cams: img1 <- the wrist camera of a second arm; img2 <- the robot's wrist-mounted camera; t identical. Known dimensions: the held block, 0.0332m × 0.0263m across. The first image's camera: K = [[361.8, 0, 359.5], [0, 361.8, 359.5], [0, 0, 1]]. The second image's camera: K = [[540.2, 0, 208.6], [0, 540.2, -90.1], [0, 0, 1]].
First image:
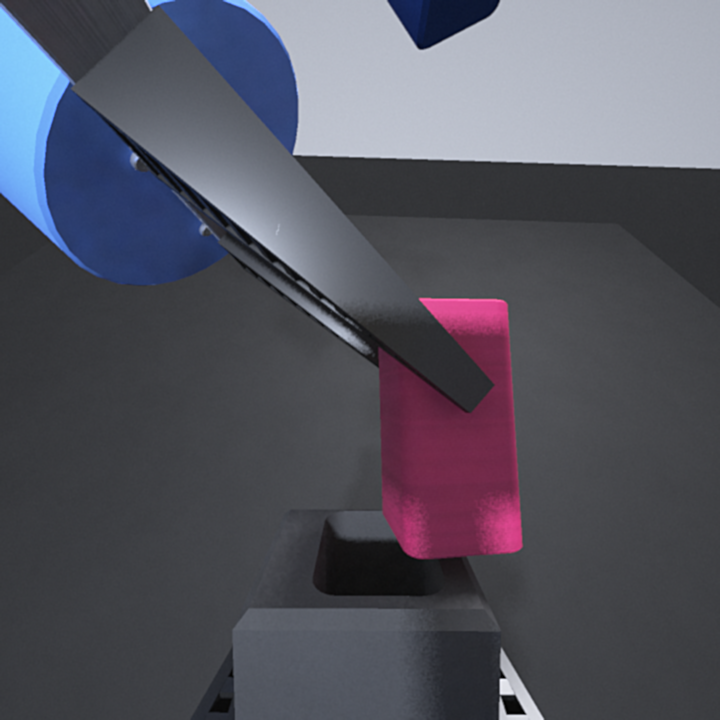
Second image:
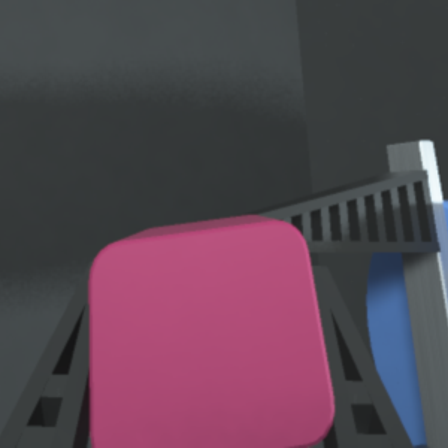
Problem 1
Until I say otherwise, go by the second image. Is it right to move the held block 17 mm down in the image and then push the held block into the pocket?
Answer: No. Swing the held block's tail end 10° right, pivoting on its tip. Roll it 8° clockwise, as seen from its tail end. Then make that move, and push it straight in.
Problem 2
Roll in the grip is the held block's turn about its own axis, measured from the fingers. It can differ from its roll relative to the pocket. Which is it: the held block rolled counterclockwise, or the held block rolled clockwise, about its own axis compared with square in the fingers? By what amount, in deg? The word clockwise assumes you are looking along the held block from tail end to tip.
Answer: 8° counterclockwise
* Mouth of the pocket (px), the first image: (376, 545)
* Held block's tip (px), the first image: (443, 528)
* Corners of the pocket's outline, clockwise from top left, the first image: (326, 511), (422, 511), (450, 596), (308, 595)
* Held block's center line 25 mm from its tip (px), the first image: (439, 426)
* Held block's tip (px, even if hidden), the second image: (207, 287)
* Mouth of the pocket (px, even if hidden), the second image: (206, 376)
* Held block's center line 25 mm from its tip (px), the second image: (207, 304)
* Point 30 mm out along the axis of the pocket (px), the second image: (234, 421)
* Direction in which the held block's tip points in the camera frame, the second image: [0.00, 0.48, 0.88]
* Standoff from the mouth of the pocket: 4 mm
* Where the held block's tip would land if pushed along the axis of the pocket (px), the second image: (204, 285)
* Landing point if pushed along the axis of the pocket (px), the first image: (443, 543)
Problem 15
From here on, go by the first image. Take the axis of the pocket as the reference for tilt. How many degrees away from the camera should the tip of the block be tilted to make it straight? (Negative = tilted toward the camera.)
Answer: 9°
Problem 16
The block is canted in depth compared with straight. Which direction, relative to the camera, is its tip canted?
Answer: Toward the camera
